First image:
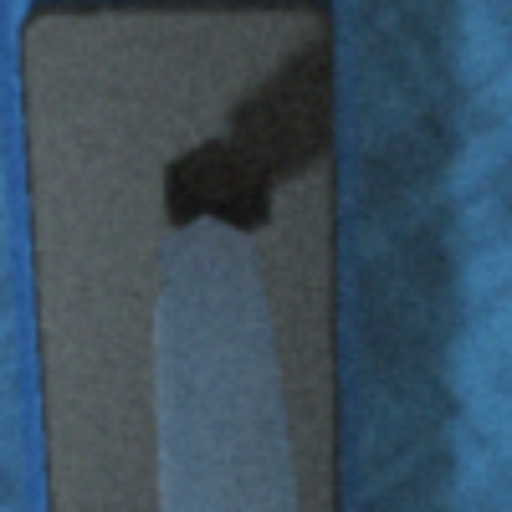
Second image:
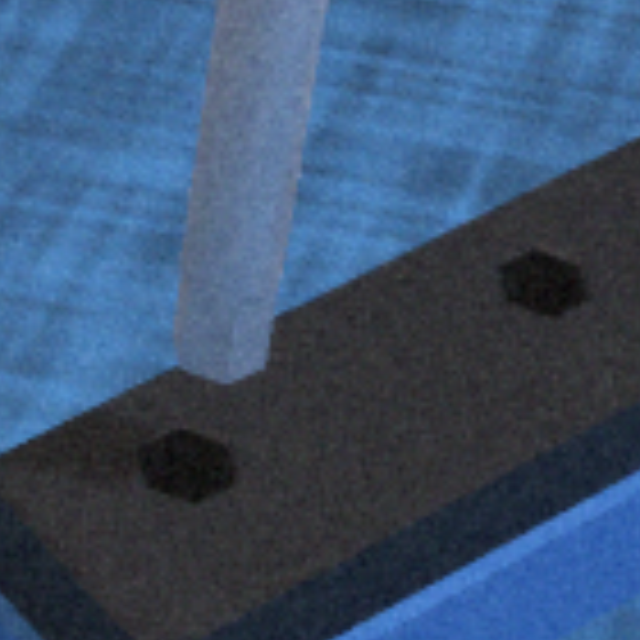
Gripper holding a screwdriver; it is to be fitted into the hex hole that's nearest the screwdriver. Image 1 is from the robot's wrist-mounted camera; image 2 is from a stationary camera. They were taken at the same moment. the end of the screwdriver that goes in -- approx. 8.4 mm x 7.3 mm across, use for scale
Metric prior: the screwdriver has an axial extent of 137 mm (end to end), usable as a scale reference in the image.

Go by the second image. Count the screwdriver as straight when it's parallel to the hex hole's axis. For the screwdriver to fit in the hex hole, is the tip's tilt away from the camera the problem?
No
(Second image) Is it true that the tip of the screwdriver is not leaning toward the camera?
No
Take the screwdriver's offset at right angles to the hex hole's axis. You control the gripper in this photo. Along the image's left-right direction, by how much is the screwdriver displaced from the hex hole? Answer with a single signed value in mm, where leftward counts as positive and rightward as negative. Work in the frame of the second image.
-1.0 mm
